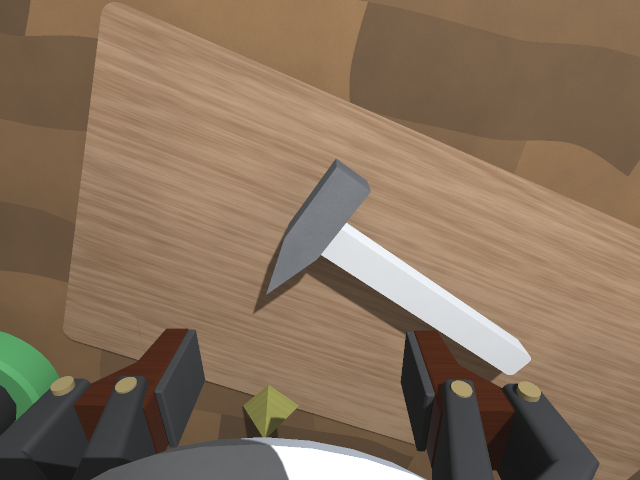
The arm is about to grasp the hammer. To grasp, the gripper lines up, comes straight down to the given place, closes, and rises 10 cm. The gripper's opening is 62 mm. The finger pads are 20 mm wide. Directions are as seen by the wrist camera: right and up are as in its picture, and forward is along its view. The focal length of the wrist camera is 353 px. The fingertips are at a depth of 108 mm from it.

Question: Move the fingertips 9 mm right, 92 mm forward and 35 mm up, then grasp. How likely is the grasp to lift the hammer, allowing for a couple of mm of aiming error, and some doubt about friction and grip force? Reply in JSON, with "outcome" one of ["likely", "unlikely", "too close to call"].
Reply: {"outcome": "unlikely"}
